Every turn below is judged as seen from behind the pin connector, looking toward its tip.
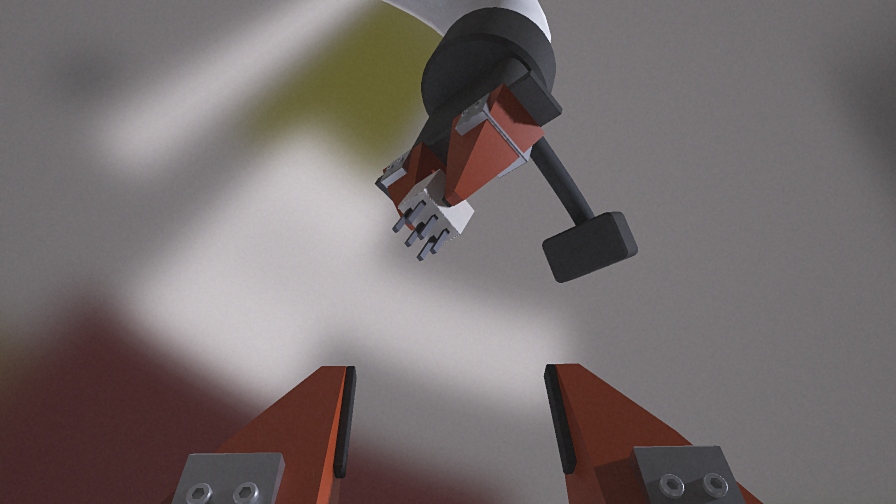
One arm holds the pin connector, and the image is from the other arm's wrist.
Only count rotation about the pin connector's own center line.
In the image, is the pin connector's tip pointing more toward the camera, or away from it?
toward
